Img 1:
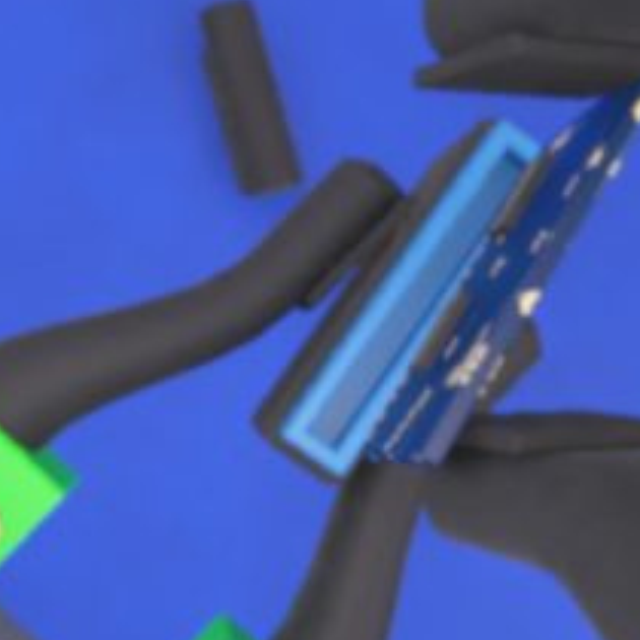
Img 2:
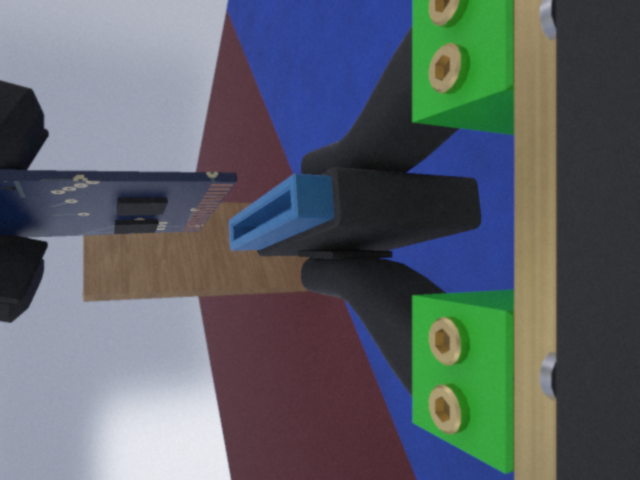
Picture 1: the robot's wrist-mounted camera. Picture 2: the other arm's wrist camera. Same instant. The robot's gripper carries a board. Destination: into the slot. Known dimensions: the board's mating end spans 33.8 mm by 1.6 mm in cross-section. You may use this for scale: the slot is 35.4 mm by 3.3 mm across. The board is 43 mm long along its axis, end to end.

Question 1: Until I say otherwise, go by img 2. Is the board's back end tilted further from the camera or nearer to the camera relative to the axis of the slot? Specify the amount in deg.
Further, 1°

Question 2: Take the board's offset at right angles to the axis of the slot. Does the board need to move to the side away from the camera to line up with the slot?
No

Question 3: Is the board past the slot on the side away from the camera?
Yes

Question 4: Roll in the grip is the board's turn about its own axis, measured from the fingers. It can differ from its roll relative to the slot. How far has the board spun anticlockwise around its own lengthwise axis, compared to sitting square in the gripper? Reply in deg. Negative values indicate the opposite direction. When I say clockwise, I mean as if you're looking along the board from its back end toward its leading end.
-32

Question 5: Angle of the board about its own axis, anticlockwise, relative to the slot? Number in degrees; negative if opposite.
+4

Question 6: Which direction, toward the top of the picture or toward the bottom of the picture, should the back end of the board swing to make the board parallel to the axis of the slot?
Up
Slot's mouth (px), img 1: (423, 296)
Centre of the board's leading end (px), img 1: (456, 305)
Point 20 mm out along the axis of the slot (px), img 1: (458, 286)
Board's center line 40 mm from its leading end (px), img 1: (546, 254)
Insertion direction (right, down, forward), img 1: [-0.18, 0.00, 0.98]
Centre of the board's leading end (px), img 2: (215, 206)
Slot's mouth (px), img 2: (255, 218)
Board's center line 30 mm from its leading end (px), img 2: (36, 209)
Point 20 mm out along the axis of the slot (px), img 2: (150, 216)
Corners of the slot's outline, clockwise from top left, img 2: (231, 226), (289, 188), (290, 207), (231, 240)
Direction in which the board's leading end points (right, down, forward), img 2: [0.91, -0.05, 0.42]
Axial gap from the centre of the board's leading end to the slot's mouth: 8.0 mm
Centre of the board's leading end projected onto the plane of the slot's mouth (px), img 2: (255, 207)
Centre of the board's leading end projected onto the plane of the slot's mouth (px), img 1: (442, 308)
